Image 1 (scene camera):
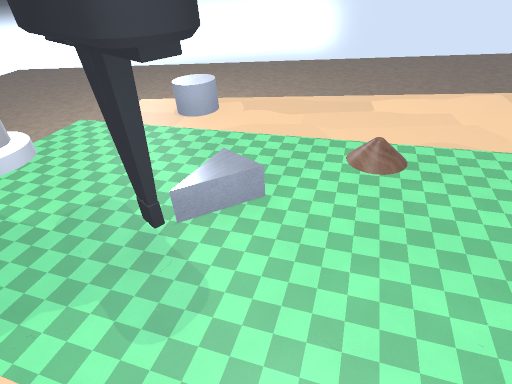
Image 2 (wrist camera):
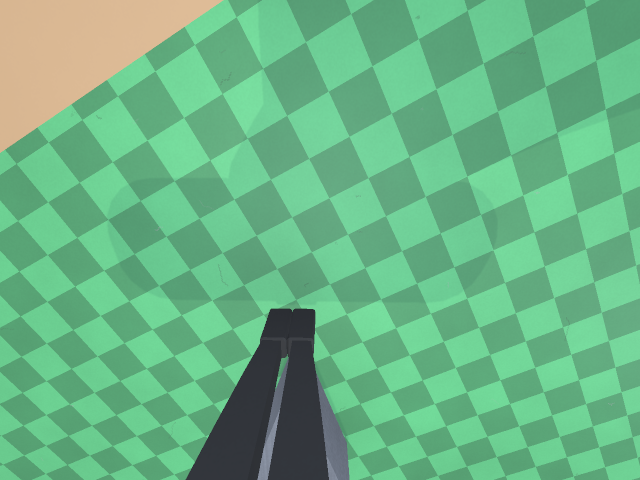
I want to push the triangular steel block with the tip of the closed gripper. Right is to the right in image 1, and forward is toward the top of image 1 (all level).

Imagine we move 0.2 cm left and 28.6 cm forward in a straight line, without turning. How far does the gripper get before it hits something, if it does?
About 23.8 cm
